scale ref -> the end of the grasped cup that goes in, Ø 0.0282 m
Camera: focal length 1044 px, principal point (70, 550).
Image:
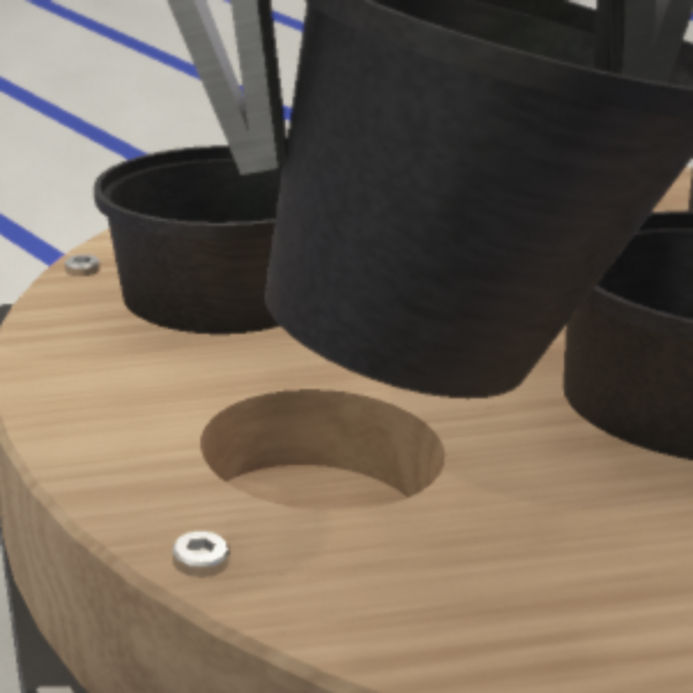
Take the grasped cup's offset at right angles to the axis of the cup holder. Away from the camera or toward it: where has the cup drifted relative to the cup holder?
Toward it

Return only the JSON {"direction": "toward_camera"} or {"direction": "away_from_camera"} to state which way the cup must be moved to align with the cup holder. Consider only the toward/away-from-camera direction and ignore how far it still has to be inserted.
{"direction": "away_from_camera"}

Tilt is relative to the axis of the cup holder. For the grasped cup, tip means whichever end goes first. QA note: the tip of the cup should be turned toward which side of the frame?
Right

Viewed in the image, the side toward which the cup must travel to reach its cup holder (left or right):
Left

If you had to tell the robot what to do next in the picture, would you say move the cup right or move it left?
I'd say move it left.
